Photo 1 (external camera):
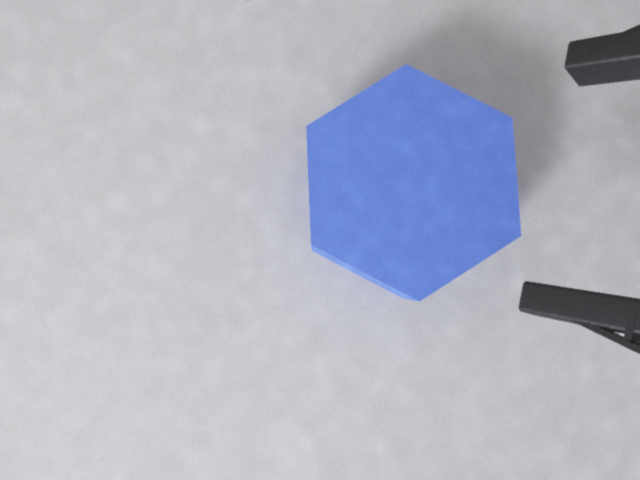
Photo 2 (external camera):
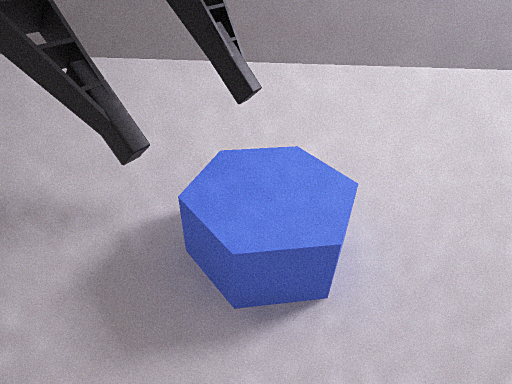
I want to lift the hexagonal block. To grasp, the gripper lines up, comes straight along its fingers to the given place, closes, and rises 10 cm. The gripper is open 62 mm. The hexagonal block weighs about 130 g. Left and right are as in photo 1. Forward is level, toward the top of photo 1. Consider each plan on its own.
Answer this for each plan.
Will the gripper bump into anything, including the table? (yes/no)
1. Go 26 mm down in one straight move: no
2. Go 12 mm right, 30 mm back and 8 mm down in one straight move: no
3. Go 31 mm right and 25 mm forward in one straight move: no
